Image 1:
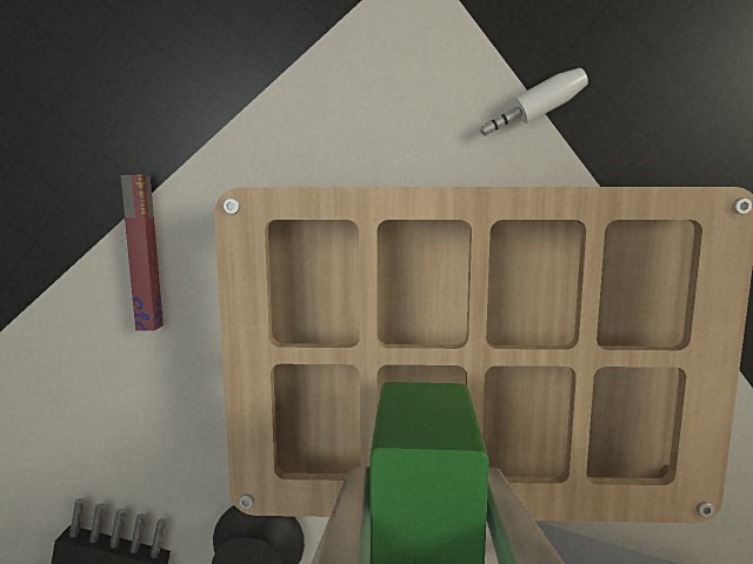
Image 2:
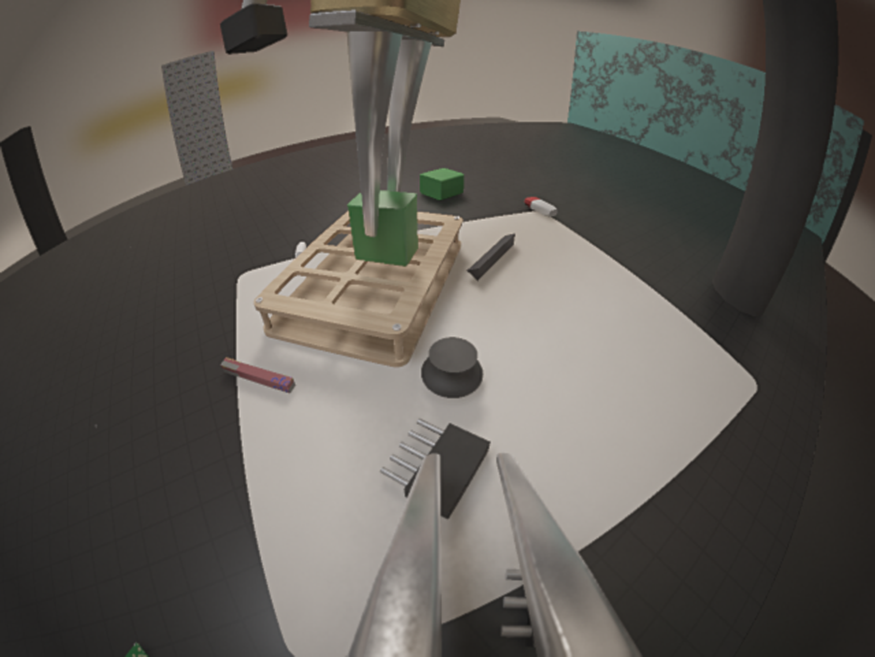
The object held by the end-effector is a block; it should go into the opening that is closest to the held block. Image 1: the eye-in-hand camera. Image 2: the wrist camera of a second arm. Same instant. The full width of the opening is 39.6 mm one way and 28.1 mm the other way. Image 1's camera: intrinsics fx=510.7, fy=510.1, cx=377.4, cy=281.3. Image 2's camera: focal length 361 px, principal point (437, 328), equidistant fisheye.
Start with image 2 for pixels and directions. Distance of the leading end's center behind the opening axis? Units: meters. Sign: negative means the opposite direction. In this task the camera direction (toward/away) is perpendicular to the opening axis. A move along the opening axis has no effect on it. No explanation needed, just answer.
0.000
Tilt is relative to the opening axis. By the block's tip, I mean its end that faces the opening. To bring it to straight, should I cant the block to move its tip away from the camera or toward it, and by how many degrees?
Tip toward the camera, 2°
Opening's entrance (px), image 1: (421, 424)
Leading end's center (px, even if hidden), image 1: (423, 441)
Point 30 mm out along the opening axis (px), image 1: (427, 476)
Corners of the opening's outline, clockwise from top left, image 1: (376, 364), (467, 365), (464, 482), (377, 481)
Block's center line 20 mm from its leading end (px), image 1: (425, 478)
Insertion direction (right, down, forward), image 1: [0.03, -0.17, 0.98]
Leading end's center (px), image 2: (387, 253)
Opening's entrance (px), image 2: (388, 267)
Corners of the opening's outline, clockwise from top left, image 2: (370, 254), (421, 261), (408, 282), (353, 274)
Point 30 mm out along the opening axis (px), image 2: (385, 227)
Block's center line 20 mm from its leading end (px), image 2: (384, 226)
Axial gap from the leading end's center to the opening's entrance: 0.011 m
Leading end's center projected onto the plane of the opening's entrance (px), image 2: (388, 267)
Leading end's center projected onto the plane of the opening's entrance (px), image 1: (421, 424)
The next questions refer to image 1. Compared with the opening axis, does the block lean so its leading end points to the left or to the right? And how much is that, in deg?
2° right
